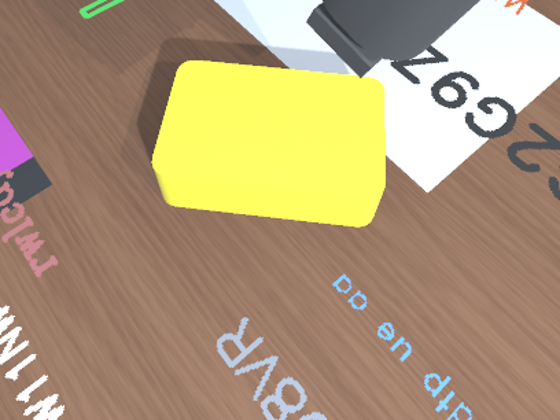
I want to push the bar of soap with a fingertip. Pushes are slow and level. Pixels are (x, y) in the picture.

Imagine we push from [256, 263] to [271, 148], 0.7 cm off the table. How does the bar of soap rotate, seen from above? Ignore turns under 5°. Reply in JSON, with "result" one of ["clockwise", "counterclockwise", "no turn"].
{"result": "no turn"}
